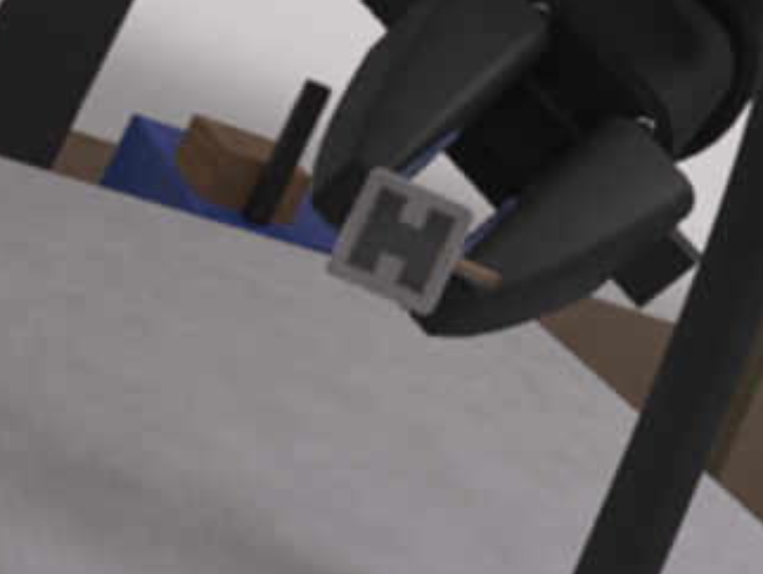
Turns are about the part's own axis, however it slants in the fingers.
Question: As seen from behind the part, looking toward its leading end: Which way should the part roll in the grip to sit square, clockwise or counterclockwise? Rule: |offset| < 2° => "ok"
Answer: Counterclockwise
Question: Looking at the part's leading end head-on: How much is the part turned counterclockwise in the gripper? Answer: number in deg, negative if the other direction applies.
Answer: 24
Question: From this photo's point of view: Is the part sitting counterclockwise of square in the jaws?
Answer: Yes
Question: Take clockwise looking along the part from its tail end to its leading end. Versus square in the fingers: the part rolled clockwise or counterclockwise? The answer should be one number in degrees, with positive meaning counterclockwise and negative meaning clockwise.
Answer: -24
